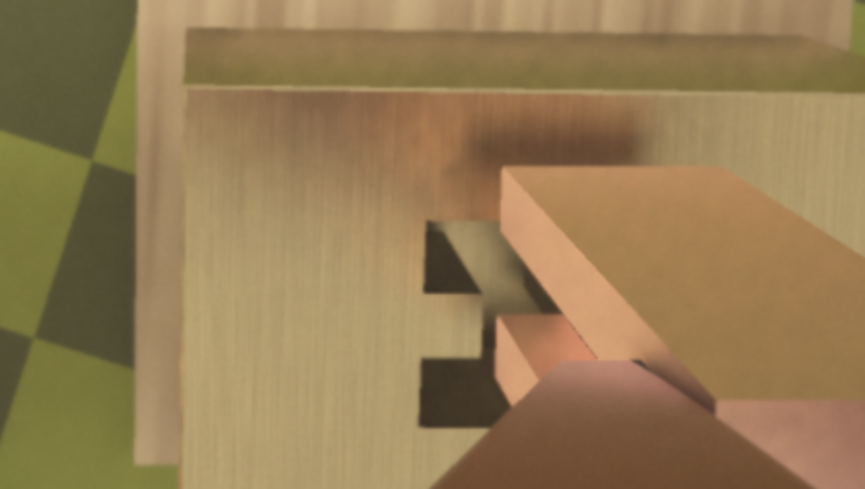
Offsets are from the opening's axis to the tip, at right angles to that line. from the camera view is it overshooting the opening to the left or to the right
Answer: to the right

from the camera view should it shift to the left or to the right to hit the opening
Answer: to the left

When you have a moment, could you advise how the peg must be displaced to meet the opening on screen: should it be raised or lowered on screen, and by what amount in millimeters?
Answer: Lowered, 11.1 mm

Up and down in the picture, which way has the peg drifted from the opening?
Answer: Up

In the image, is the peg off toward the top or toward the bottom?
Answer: Top
